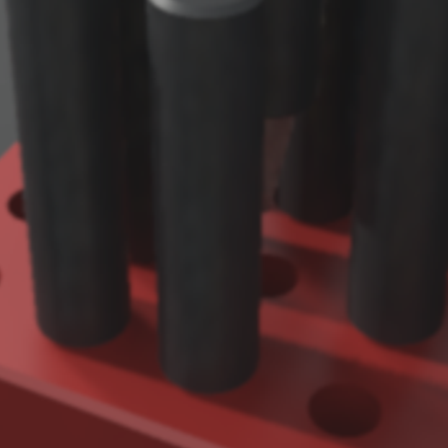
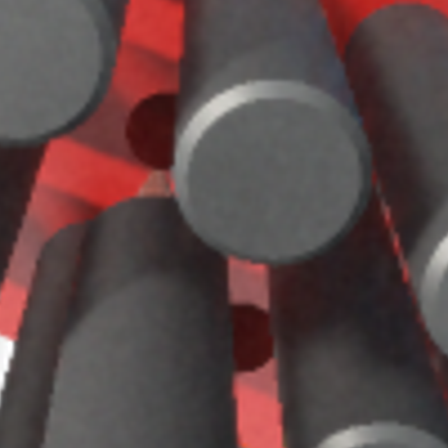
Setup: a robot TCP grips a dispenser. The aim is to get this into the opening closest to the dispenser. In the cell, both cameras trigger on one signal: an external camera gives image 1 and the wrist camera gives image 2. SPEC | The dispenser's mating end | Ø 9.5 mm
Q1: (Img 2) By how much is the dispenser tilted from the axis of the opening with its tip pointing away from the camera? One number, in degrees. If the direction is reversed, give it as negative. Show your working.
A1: If it were straight, the dispenser would be seen about 22° from end-on
It's seen about 22° from end-on
Its rear end leans 22 - 22 = 0°
=> 0
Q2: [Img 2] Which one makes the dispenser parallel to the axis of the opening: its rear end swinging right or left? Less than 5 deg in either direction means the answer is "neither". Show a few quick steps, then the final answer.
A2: Tip at (157, 177)
50 mm back along its center line: (143, 421)
If it were straight, that would be at (135, 414)
The difference has a component of 8.1 px right
At about 12.95 px/mm, that's 8.1 / 12.95 = 0.6 mm
Its rear end leans asin(0.6 / 50) = 1° that way, so its tip points left
=> neither
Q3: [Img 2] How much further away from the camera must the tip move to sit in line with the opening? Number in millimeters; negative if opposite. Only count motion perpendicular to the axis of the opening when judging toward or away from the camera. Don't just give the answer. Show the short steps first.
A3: Img 2: tip at (157, 177), opening at (167, 131)
Img 1: tip at (262, 210), opening at (266, 275)
Let g be the gap along the axis, d the offset away from img 2's camera, and s the offset to the right in img 2
s ≈ -0.7 mm
In img 2 it looks 5.3 mm out along the axis: 0.33 g + 0.94 d + 0.01 s = 5.3
In img 1 it looks 9.6 mm out along the axis: 0.75 g - 0.66 d - 0.01 s = 9.6
Solving: g = 13.6 mm, d = 0.9 mm
=> -0.9
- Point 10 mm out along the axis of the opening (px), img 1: (267, 225)
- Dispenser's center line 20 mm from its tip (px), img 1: (267, 100)
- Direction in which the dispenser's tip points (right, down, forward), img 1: [0.02, 0.83, 0.56]
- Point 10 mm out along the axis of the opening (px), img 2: (165, 160)
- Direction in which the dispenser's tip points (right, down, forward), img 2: [0.04, -0.34, 0.94]
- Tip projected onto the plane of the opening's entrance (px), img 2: (161, 137)
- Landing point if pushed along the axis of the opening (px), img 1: (261, 278)
